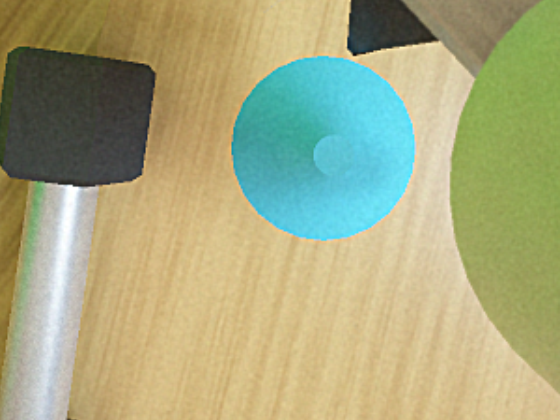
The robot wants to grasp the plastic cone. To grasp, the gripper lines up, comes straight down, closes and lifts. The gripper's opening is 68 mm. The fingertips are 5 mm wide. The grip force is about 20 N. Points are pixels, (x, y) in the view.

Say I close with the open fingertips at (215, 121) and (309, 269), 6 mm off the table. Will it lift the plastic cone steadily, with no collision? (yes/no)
no
